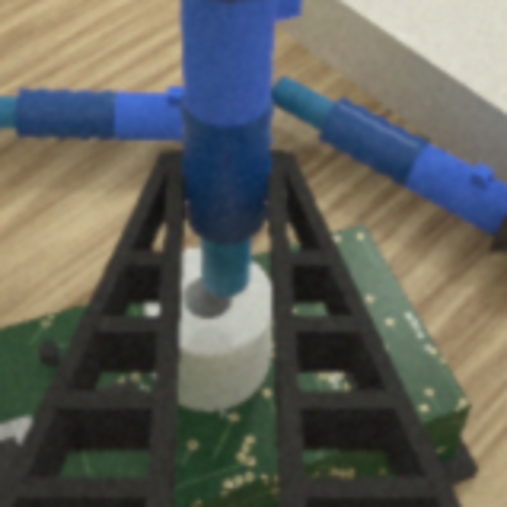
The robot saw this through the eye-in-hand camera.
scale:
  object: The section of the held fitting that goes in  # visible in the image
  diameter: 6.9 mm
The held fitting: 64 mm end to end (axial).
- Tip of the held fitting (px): x=225, y=277
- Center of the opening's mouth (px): x=208, y=297
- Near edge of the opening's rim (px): x=208, y=318
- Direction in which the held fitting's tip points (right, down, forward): [-0.01, 0.75, 0.66]
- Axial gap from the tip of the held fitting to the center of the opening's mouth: 7.7 mm
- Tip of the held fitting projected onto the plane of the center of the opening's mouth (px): x=225, y=309

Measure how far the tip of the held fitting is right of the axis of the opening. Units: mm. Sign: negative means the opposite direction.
2.5

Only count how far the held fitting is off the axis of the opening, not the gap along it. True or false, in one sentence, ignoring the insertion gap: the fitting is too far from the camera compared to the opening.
False, it is not too far from the camera.

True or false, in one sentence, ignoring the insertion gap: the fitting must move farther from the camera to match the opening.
True, it must move farther from the camera.
